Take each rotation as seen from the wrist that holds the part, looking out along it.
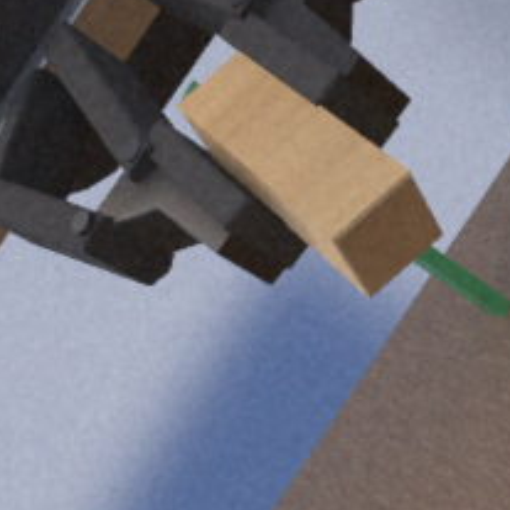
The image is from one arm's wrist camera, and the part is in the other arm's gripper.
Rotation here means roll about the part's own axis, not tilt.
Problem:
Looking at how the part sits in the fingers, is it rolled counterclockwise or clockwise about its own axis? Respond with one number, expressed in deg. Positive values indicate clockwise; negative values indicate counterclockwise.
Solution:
-16
